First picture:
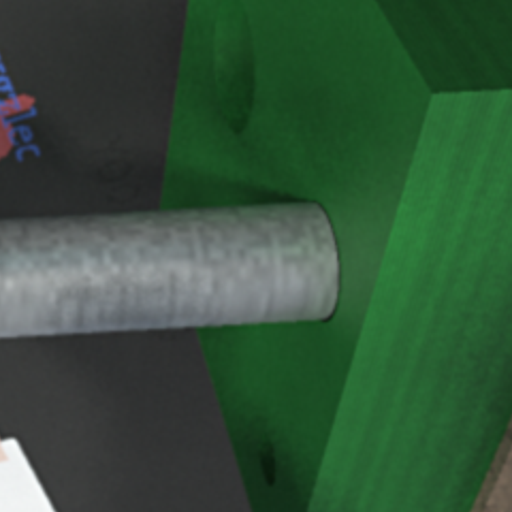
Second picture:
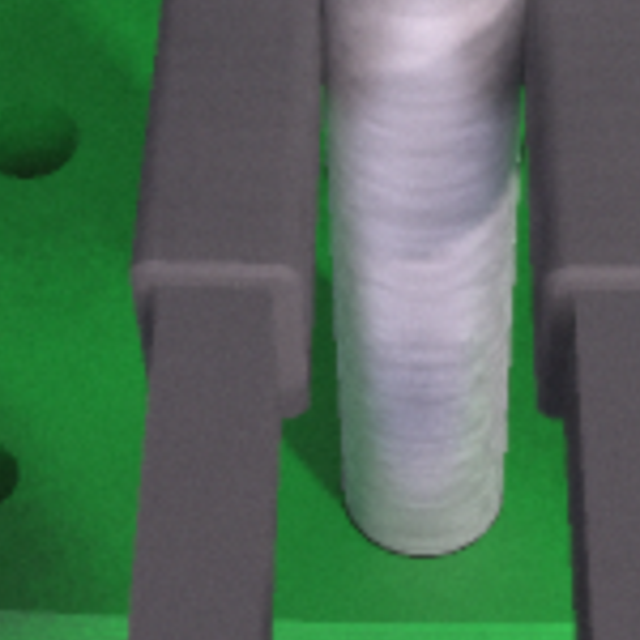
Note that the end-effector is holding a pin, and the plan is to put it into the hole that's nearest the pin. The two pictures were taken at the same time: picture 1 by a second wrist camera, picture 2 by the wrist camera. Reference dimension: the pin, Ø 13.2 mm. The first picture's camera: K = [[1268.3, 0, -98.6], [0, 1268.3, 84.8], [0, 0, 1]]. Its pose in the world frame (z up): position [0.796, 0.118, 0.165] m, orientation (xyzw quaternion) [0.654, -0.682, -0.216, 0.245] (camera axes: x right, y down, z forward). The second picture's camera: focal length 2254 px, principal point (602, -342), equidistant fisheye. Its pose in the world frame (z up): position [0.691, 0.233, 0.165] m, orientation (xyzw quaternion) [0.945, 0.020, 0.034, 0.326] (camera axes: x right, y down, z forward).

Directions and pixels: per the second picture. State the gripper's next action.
It's lined up and straight, so guide it straight in.
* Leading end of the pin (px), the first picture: (316, 259)
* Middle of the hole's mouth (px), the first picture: (317, 260)
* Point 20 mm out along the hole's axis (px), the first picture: (142, 270)
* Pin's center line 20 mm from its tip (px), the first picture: (141, 269)
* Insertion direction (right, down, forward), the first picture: [1.00, -0.05, 0.03]
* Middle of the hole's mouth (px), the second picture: (421, 488)
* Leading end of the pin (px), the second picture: (423, 487)
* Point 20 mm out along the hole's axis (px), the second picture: (421, 356)
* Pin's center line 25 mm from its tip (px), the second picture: (423, 318)
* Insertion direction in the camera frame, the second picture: [-0.06, 0.79, 0.61]
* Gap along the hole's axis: 0.2 mm
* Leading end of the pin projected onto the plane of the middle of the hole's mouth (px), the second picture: (423, 488)
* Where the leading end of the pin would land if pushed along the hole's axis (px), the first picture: (318, 259)

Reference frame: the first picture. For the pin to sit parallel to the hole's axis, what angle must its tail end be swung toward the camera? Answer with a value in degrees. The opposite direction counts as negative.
0
